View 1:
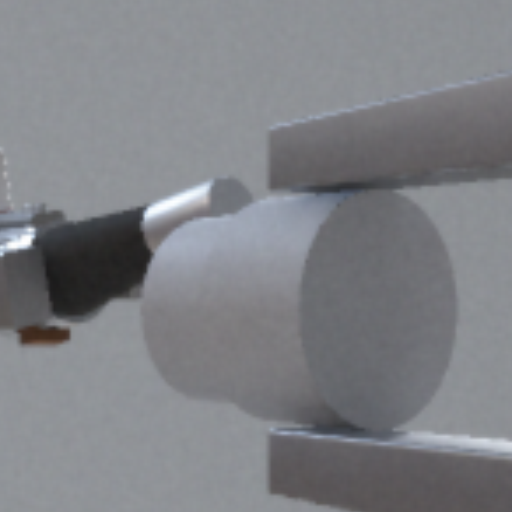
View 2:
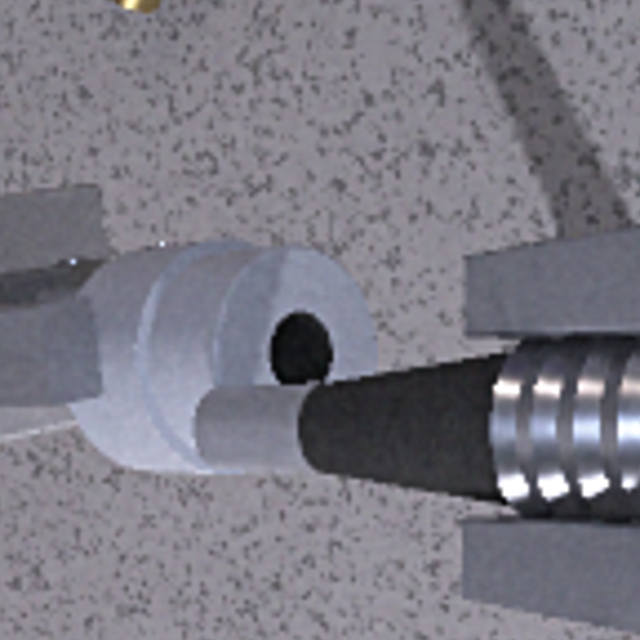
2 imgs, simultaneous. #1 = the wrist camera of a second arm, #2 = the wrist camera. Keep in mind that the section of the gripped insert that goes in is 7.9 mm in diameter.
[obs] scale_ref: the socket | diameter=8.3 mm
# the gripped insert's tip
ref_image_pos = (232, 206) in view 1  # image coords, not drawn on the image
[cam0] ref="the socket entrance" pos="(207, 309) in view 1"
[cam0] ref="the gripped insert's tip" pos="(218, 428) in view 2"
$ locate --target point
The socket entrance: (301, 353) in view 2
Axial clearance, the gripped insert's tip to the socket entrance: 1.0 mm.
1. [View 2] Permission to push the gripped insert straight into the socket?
No. Tilt the gripped insert's rear end 12° toward the camera, pivoting on its leading end. Shift the gripped insert 7 mm up in the image and 11 mm away from the camera. Then push it straight in.
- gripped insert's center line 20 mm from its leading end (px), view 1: (125, 249)
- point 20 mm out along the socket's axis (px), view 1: (94, 309)
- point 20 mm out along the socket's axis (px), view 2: (458, 346)
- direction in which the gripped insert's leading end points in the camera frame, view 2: [-0.69, 0.01, 0.72]
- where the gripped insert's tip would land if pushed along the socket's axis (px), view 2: (212, 427)
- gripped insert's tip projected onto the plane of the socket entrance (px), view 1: (238, 206)
